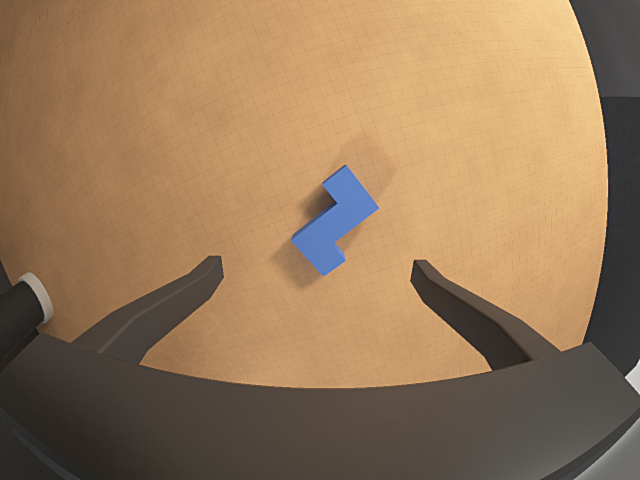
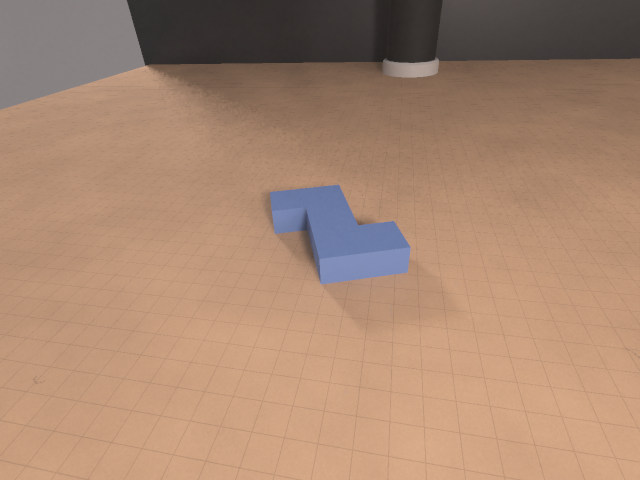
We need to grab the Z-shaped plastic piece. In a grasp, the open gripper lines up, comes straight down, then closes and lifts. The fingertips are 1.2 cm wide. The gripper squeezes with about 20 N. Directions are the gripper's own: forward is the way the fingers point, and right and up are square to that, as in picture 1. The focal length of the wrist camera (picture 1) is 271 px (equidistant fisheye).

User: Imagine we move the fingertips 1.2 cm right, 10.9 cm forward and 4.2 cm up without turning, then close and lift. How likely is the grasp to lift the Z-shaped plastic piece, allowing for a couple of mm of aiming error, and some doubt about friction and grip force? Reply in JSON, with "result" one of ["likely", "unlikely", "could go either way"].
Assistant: {"result": "unlikely"}

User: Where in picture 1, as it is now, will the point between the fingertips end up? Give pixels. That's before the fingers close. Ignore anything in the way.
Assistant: (334, 160)

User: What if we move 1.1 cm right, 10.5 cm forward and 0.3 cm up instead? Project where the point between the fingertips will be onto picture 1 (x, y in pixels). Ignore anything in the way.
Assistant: (331, 209)

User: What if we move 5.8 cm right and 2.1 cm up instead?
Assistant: (445, 229)
